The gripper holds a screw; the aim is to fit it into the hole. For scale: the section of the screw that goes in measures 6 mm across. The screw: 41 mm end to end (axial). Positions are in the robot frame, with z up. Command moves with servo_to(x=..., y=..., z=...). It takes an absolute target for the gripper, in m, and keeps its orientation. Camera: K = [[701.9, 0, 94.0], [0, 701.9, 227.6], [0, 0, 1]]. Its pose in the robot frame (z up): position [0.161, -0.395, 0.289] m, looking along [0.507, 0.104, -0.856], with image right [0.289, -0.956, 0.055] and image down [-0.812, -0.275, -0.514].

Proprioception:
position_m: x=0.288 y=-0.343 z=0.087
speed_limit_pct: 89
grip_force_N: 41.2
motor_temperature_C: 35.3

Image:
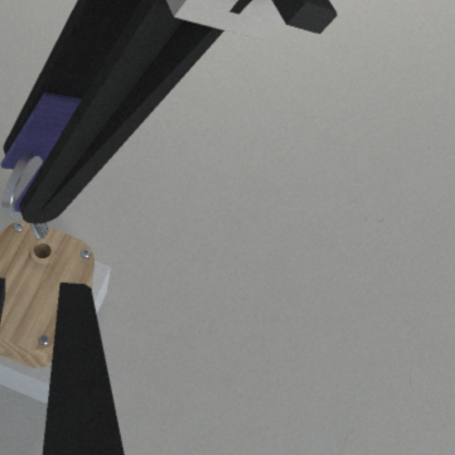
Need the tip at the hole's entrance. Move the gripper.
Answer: servo_to(x=0.287, y=-0.344, z=0.075)

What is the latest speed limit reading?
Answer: 89%
